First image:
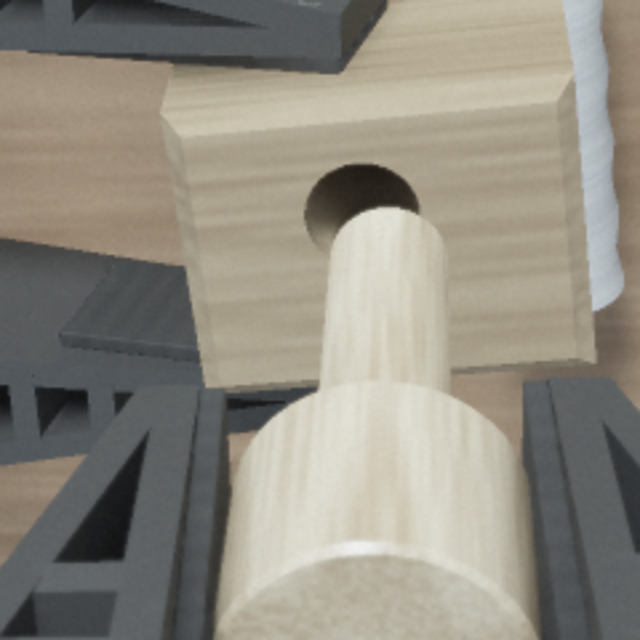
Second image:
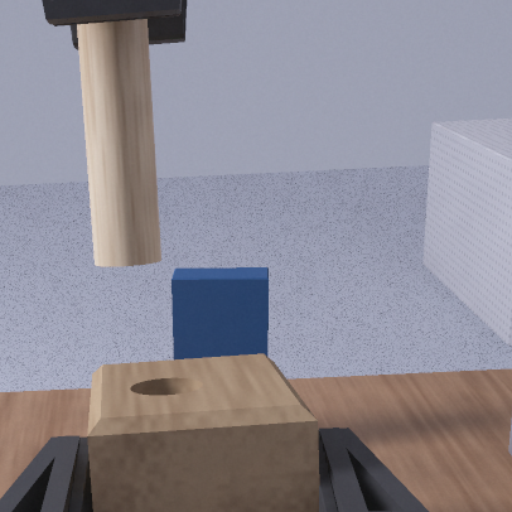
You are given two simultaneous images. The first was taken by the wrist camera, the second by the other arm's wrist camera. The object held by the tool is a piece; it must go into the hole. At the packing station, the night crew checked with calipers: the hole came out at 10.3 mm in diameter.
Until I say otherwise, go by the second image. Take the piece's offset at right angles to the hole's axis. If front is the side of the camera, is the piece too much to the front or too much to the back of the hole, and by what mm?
Too much to the back, 3 mm.

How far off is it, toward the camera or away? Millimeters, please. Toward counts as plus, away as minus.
-3 mm

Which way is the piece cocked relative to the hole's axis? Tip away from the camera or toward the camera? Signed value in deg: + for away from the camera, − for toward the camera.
0

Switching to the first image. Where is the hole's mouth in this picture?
[362, 215]

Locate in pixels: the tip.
[388, 260]

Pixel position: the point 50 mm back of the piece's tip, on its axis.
[377, 638]

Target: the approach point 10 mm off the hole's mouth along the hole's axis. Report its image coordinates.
[359, 267]

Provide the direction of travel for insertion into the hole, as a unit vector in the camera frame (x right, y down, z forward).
[0.08, -0.44, 0.89]

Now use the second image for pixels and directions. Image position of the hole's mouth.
[166, 386]

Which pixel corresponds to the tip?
[128, 262]

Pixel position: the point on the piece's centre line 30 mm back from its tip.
[113, 38]

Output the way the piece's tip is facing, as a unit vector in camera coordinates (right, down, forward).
[0.07, 0.97, 0.22]

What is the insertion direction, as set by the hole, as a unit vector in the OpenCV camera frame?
[0.07, 0.97, 0.22]

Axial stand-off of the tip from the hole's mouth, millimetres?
17 mm

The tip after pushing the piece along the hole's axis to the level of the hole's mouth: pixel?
[136, 383]

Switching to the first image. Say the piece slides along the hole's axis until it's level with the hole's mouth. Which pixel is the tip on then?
[391, 169]
